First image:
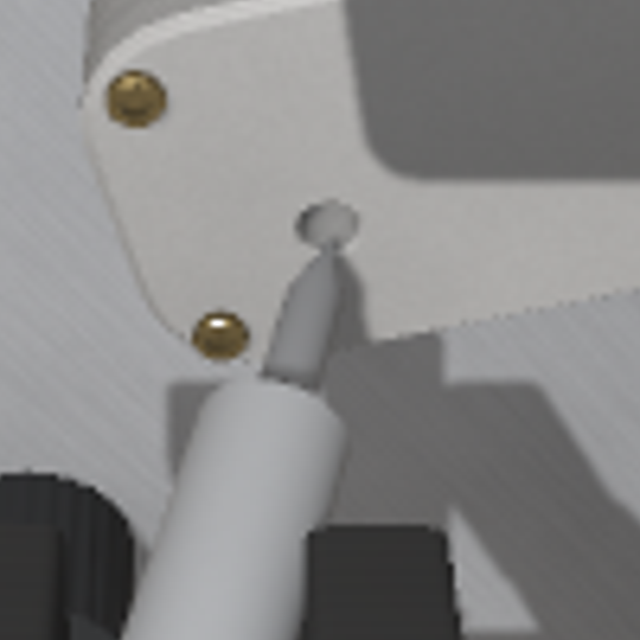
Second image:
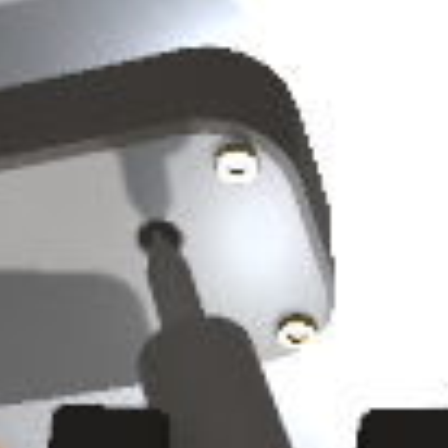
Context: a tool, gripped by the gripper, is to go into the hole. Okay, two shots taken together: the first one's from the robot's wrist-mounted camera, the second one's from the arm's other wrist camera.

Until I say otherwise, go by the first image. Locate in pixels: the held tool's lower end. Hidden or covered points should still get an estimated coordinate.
[331, 242]

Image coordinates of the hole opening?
[328, 230]

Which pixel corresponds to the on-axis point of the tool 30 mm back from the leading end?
[244, 530]

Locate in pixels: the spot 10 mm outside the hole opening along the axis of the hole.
[335, 315]

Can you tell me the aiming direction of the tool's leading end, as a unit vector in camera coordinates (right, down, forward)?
[0.25, -0.65, 0.71]

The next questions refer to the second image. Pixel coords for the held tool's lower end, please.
[156, 233]

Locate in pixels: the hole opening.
[158, 239]

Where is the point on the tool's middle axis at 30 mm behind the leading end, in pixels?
[216, 425]

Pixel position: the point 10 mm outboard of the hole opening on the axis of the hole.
[152, 302]

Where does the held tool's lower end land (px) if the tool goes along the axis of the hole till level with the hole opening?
[156, 232]

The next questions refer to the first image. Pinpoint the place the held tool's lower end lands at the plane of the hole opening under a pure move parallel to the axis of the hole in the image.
[331, 240]

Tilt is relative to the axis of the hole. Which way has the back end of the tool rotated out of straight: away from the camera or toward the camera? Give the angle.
Away from the camera, 2°

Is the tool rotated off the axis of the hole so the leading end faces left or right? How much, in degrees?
Right, 14°

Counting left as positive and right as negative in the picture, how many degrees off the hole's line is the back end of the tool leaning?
14°

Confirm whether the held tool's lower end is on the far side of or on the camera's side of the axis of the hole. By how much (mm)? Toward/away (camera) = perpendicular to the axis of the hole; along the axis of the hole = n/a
Far side, 1.0 mm

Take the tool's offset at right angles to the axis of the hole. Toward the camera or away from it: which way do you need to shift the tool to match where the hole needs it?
Toward
